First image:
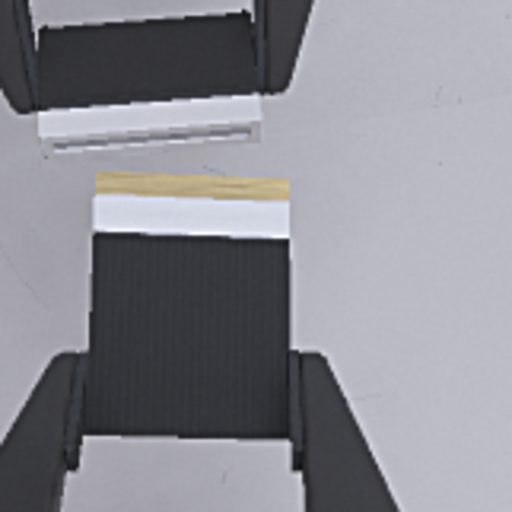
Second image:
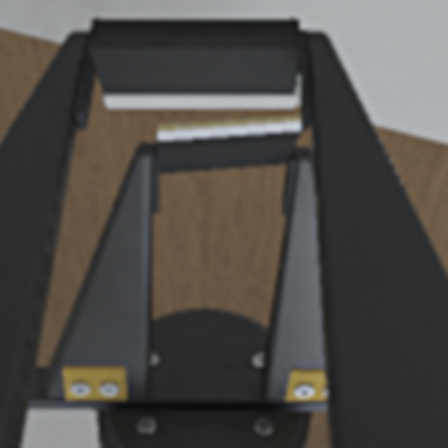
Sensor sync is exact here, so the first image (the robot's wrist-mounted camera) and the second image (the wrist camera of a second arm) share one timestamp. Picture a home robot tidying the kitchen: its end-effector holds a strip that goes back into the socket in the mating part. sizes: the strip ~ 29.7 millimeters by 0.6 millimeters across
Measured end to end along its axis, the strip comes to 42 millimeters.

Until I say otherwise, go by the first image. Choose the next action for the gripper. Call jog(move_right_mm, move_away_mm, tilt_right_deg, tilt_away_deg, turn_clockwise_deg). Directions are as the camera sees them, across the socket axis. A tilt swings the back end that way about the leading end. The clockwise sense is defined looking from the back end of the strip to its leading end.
jog(-6.0, 1.4, 4, -9, -6)

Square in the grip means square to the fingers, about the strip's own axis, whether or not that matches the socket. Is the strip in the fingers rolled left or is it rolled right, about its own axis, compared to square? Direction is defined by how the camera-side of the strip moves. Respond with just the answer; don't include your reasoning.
Right
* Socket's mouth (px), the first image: (151,140)
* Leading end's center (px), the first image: (192,176)
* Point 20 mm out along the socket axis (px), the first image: (157,245)
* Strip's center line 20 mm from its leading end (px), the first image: (191,296)
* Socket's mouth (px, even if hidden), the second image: (201,94)
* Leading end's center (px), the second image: (234,119)
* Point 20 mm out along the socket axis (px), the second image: (205,138)
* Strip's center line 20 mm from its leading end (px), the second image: (228,145)
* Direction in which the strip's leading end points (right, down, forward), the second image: [0.08, -0.33, -0.94]
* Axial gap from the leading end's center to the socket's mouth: 8.6 mm
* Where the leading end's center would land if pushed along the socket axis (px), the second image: (233,100)
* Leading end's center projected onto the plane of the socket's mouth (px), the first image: (189,131)

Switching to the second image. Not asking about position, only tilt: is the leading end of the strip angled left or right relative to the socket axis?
Right

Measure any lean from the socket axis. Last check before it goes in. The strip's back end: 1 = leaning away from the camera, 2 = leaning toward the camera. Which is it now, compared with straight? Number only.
1

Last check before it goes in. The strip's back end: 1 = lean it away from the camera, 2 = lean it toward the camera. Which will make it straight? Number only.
2
